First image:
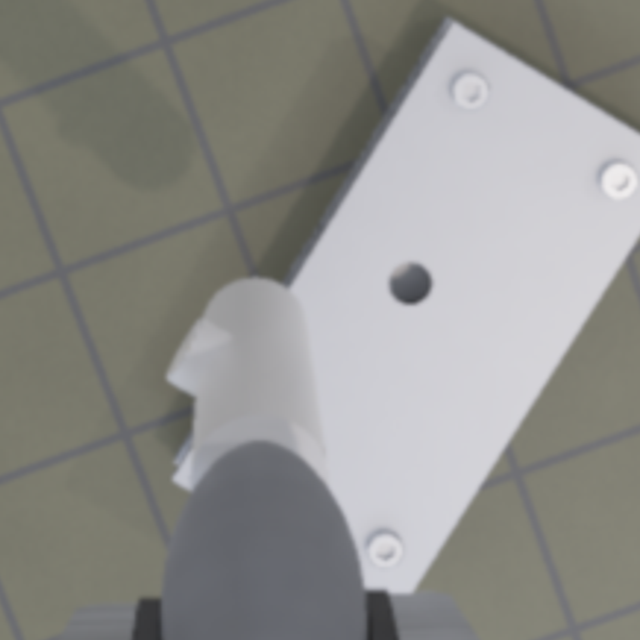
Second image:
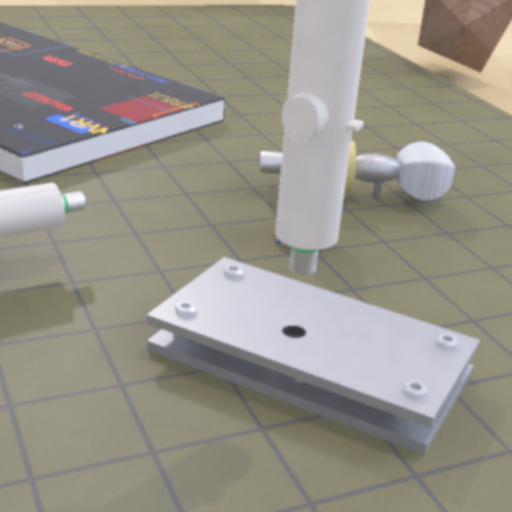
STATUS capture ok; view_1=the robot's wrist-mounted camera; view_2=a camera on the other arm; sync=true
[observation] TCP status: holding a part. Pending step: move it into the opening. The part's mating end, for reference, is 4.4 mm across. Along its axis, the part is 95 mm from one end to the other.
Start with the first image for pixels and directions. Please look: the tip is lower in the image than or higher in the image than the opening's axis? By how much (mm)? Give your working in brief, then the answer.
Tip at [254, 314], opening at [410, 283]
Gap along the axis ≈ 23.8 mm
Pushed straight in, it lands at [252, 264]
Its miss has a component of 19.9 px toward the top of the picture
Scale that way ≈ 8.74 px/mm
Offset = 19.9 / 8.74 = 2.3 mm
So: 2.3 mm higher
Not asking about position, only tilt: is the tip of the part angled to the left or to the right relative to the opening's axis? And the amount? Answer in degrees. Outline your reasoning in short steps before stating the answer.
Tip at [254, 314]
50 mm back along its center line: [259, 472]
If it were straight, that would be at [259, 472]
The difference has a component of 0.0 px to the right
At about 13.45 px/mm, that's 0.0 / 13.45 = 0.0 mm
Its tail end leans asin(0.0 / 50) = 0° that way
So: 0°
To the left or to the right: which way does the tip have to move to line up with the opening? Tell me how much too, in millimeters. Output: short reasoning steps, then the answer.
Tip at [254, 314], opening at [410, 283]
Gap along the axis ≈ 23.8 mm
Pushed straight in, it lands at [252, 264]
Its miss has a component of 157.9 px to the left
Scale that way ≈ 8.92 px/mm
Offset = 157.9 / 8.92 = 17.7 mm
So: 17.7 mm right
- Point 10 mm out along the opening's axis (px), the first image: [418, 304]
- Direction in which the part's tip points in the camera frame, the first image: [-0.02, -0.15, 0.99]
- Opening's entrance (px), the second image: [294, 331]
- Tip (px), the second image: [302, 268]
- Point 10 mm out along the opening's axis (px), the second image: [299, 288]
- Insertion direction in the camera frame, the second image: [-0.09, 0.83, 0.55]
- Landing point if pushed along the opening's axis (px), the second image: [289, 383]
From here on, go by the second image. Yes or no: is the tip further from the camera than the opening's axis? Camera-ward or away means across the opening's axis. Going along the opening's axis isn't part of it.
No
